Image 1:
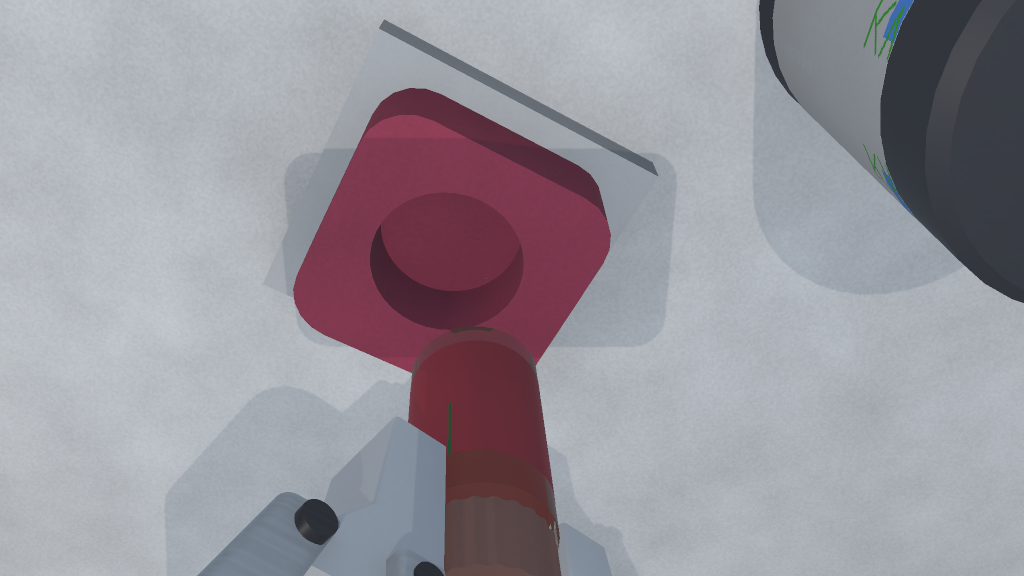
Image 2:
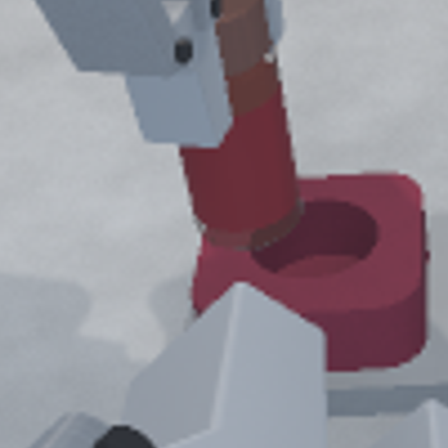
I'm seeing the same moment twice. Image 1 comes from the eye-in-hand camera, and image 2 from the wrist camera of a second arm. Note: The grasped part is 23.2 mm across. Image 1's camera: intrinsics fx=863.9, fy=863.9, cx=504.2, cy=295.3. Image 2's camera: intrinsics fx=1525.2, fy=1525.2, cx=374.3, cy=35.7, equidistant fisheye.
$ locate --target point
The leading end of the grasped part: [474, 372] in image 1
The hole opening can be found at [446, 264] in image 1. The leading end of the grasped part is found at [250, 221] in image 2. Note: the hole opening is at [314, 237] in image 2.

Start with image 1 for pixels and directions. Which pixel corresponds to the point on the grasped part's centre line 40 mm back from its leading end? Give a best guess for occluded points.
[479, 531]

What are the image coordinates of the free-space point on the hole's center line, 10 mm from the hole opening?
[443, 288]

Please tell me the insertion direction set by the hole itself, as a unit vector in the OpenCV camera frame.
[0.00, -0.48, 0.88]

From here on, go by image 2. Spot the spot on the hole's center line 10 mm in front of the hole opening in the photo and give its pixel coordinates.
[308, 201]

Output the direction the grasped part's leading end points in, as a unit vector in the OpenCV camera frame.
[0.11, 0.84, 0.53]

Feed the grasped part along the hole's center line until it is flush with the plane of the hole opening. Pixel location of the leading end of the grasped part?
[260, 273]

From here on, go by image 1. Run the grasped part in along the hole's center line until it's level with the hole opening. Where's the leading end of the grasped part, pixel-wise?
[476, 332]

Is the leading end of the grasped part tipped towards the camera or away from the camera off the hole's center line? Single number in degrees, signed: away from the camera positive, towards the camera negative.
-1

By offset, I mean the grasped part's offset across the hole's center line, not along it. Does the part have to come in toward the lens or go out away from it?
in

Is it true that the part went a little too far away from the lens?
Yes

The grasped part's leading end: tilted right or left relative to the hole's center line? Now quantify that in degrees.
left, 3°

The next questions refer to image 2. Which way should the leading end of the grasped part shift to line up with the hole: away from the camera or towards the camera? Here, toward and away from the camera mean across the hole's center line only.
away

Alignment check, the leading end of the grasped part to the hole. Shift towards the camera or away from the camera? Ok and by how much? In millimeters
away, 10 mm
